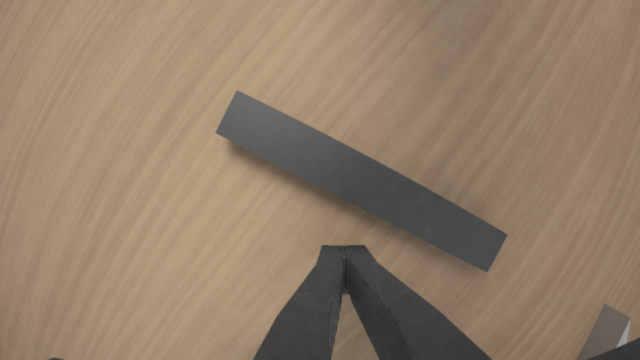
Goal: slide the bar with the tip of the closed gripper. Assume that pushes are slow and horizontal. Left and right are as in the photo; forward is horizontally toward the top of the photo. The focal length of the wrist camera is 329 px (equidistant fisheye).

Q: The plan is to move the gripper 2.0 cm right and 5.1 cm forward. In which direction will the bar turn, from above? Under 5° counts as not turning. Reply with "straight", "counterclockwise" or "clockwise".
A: counterclockwise

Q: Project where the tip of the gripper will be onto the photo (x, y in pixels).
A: (386, 156)

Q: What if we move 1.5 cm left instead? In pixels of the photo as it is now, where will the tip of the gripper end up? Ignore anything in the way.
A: (311, 262)

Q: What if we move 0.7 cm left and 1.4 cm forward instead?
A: (328, 233)
